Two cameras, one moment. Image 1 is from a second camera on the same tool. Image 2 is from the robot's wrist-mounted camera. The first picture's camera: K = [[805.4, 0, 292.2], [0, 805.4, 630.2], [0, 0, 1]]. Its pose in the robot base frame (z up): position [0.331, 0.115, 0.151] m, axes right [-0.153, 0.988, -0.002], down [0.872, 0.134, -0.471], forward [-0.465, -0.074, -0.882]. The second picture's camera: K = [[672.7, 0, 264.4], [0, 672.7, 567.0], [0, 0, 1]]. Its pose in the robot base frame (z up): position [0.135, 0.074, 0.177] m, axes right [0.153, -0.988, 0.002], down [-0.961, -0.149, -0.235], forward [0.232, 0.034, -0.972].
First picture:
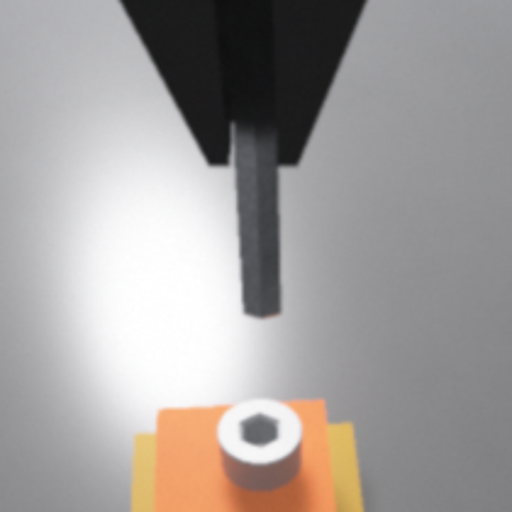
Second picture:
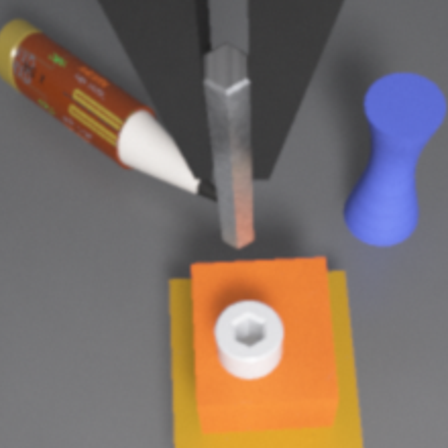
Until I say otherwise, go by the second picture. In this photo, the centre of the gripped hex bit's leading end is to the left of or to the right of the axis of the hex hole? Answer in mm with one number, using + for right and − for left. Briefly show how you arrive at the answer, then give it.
Tip at [238, 232], hex hole at [248, 329]
Gap along the axis ≈ 29.8 mm
Pushed straight in, it lands at [242, 321]
Its miss has a component of 6.0 px left
Scale that way ≈ 4.16 px/mm
Offset = 6.0 / 4.16 = 1.4 mm
So: -1.4

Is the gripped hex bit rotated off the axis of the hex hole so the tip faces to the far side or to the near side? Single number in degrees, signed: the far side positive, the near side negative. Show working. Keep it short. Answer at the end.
If it were straight, the gripped hex bit would be seen about 40° from end-on
It's seen about 25° from end-on
Its rear end leans 40 - 25 = 15° to the near side, so its tip points to the far side
So: +15

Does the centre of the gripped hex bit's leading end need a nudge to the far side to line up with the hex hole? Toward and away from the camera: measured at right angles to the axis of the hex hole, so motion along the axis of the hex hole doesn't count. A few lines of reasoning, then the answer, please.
The second picture: tip at [238, 232], hex hole at [248, 329]
The first picture: tip at [262, 311], hex hole at [259, 430]
Let g be the gap along the axis, d the offset away from the second picture's camera, and s the offset to the right in the second picture
s ≈ -1.4 mm
In the second picture it looks 18.3 mm out along the axis: 0.55 g + 0.84 d + 0.01 s = 18.3
In the first picture it looks 18.2 mm out along the axis: 0.67 g - 0.74 d + 0.01 s = 18.2
Solving: g = 29.8 mm, d = 2.3 mm
So: no

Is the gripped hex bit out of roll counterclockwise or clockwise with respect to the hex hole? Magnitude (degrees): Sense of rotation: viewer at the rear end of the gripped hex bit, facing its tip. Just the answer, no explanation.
3 degrees clockwise

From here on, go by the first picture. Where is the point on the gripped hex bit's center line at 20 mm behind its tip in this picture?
[257, 171]

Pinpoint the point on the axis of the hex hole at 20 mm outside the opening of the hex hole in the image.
[255, 349]

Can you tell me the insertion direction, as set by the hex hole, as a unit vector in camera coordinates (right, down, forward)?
[0.00, 0.47, 0.88]

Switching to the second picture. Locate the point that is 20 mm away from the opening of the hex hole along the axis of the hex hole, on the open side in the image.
[246, 275]

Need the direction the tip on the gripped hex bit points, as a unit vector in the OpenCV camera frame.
[-0.01, -0.03, 1.00]

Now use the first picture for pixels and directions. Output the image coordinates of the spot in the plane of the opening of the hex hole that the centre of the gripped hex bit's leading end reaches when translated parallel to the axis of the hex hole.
[267, 439]

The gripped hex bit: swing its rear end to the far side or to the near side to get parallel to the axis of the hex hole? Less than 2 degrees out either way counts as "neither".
near side
